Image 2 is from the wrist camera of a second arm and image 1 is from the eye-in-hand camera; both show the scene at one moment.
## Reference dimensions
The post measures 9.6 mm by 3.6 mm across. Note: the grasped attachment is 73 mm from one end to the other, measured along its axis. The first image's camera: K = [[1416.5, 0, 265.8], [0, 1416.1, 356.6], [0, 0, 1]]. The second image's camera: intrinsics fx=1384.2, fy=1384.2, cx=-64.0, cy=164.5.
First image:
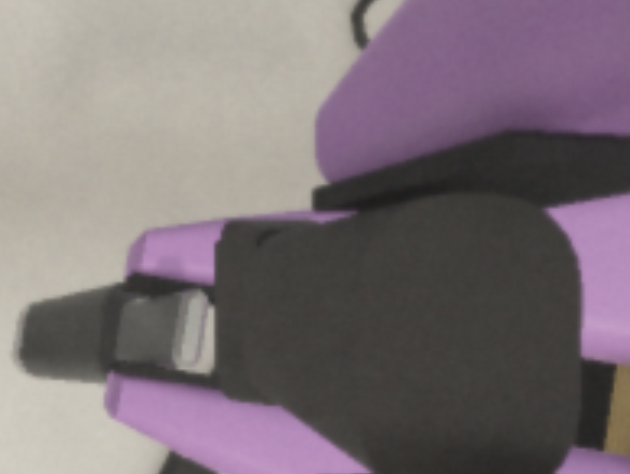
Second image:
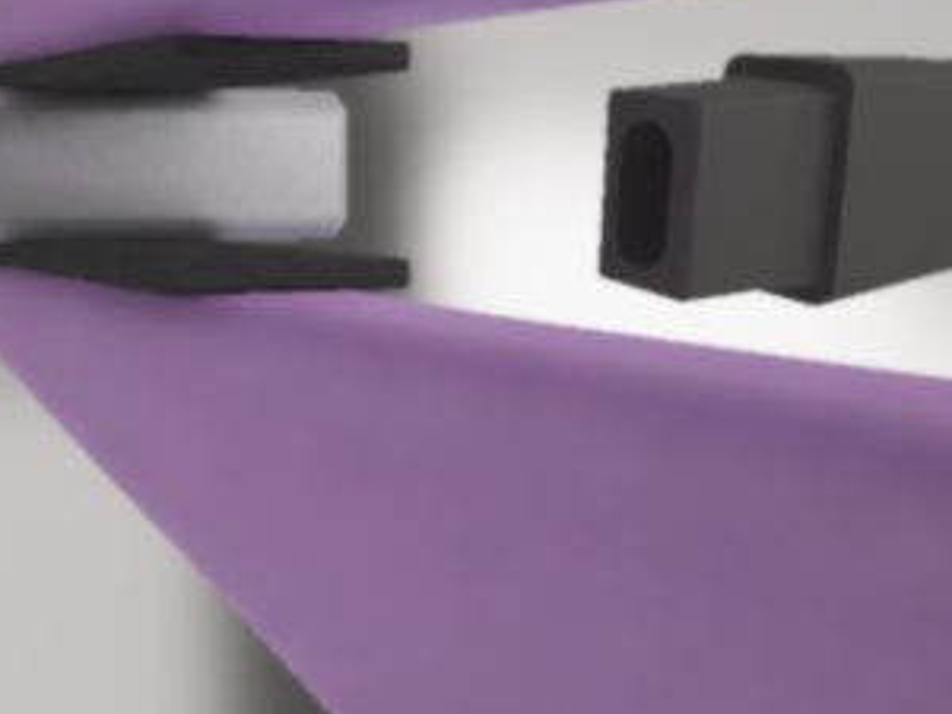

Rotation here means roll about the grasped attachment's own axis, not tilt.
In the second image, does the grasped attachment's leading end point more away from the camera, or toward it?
toward
